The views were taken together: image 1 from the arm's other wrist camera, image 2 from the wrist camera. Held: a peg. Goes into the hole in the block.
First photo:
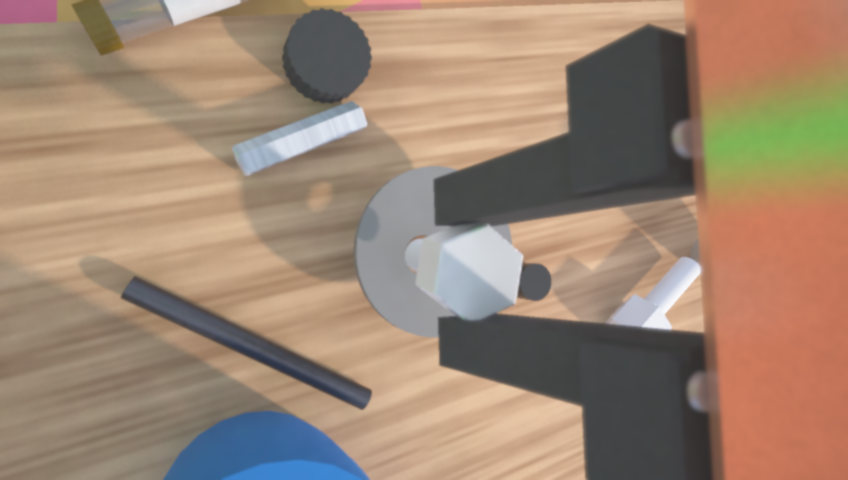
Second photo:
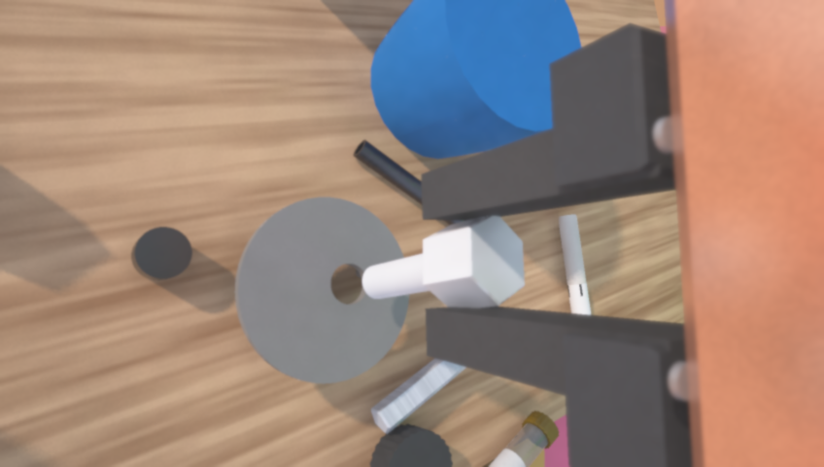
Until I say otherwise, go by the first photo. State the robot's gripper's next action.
Tilt the peg's back end 4° toward the top of the picture and 7° to the far side, pivoting on its leading end. Shift the peg 0.52 cm to the far side. Then slide it straight in.
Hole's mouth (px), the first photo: [423, 254]
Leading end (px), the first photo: [420, 255]
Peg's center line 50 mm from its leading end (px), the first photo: [472, 272]
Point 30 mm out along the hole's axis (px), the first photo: [459, 256]
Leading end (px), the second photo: [376, 282]
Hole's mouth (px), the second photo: [349, 283]
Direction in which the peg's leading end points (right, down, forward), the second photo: [-0.64, 0.19, 0.74]
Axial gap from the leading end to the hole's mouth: 1.02 cm
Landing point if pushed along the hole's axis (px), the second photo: [362, 283]
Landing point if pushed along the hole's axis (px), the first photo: [410, 254]
